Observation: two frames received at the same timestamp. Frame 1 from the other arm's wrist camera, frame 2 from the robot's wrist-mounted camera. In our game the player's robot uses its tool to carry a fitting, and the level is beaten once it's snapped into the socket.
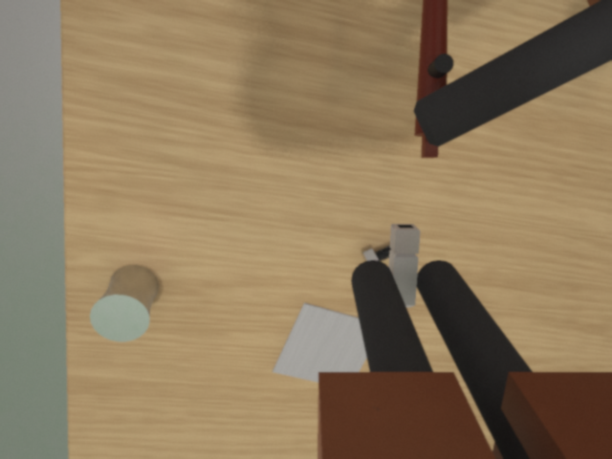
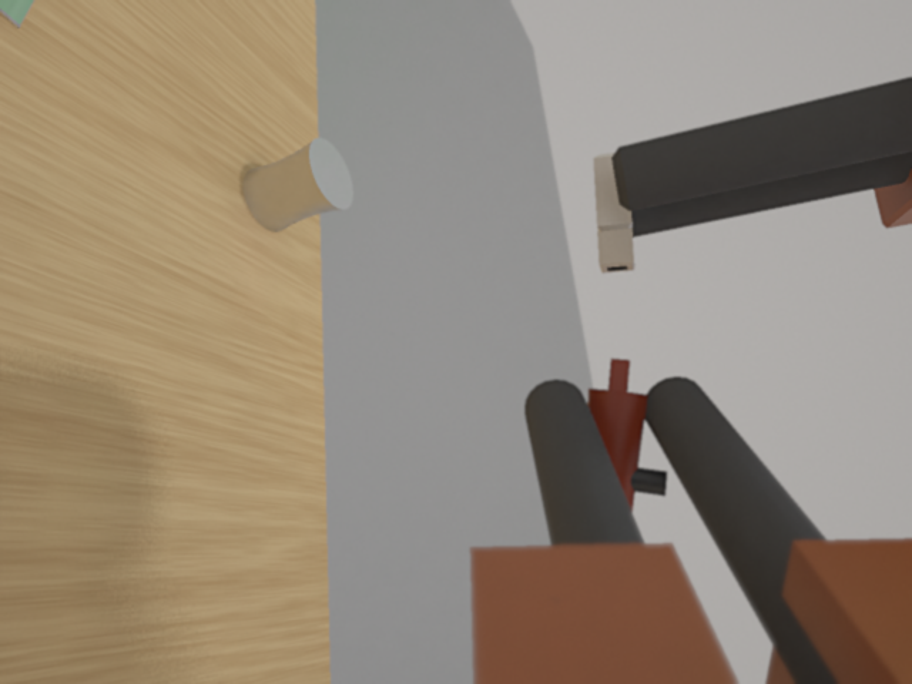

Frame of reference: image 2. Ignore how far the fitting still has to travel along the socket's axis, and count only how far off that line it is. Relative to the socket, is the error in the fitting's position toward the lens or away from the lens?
Toward the lens
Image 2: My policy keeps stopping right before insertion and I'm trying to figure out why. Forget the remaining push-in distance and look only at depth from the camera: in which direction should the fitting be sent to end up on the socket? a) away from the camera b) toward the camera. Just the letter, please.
a
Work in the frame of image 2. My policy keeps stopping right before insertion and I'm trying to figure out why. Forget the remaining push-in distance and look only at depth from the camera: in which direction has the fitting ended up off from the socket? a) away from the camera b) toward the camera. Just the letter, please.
b
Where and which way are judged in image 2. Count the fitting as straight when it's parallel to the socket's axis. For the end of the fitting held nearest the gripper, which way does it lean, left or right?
left
